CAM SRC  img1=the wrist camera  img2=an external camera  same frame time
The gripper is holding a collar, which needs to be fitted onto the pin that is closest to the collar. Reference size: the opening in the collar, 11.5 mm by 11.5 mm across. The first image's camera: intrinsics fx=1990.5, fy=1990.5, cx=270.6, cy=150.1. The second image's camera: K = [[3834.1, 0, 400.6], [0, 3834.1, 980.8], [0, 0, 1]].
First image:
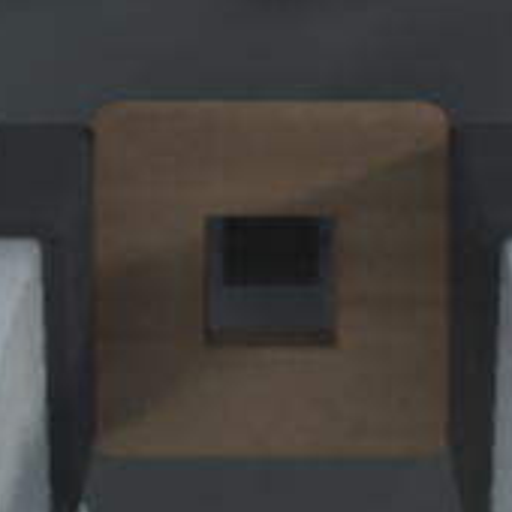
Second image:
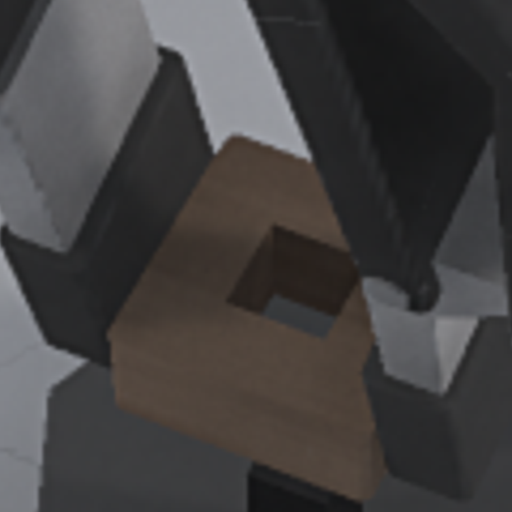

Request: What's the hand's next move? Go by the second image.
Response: Shift the collar 0.6 mm away from the camera. Then slide it straight on.

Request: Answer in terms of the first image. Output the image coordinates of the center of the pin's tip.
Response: (270, 238)

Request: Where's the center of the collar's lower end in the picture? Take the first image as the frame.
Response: (270, 266)

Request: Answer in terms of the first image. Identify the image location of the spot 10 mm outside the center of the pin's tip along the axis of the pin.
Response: (270, 248)

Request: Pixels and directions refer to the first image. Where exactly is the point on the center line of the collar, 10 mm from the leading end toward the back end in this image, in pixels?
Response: (271, 278)

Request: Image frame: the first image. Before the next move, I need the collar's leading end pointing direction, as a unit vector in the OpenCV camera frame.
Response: [0.00, -0.05, 1.00]

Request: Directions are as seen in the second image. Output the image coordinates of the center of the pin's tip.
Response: (304, 456)

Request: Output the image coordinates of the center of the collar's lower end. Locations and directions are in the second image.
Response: (299, 351)

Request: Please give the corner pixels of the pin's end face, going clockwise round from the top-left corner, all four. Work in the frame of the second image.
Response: (283, 409), (362, 439), (325, 504), (246, 474)

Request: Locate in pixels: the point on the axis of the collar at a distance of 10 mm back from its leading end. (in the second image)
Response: (298, 293)

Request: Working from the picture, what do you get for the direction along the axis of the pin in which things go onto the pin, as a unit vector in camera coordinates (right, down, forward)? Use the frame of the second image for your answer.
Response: [-0.01, 0.46, 0.89]

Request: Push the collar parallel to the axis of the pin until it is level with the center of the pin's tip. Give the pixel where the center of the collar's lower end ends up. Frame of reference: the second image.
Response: (301, 461)

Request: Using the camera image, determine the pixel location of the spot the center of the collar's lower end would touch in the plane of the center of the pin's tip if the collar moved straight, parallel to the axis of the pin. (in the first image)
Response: (270, 245)

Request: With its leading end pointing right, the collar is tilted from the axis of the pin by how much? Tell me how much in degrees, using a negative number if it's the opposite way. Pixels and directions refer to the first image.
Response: 0

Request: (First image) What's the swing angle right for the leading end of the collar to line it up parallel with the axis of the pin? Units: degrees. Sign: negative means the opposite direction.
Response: 0
